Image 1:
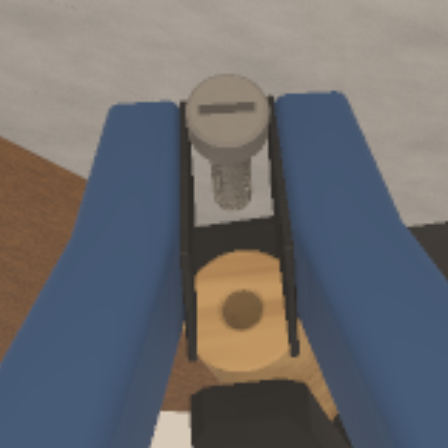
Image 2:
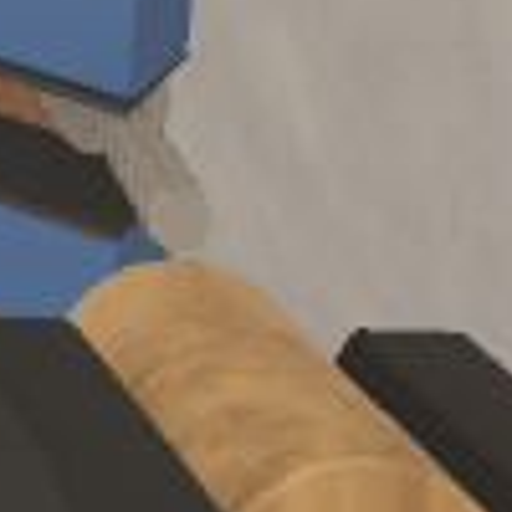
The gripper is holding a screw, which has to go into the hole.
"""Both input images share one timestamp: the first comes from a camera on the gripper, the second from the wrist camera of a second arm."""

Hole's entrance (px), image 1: (241, 308)
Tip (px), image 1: (232, 194)
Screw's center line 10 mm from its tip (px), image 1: (229, 151)
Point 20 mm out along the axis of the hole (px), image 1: (194, 241)
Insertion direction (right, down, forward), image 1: [0.30, 0.53, 0.79]
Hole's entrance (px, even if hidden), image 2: (174, 389)
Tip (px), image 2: (180, 222)
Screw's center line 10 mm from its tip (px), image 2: (132, 139)
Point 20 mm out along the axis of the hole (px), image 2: (71, 267)
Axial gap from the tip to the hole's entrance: 17.4 mm
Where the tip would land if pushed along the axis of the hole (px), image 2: (282, 323)
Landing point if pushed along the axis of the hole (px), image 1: (269, 256)
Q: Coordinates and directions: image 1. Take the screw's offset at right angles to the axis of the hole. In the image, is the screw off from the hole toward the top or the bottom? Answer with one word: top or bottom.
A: top
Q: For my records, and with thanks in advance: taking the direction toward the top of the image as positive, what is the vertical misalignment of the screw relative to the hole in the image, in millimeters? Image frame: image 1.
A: +5.6 mm
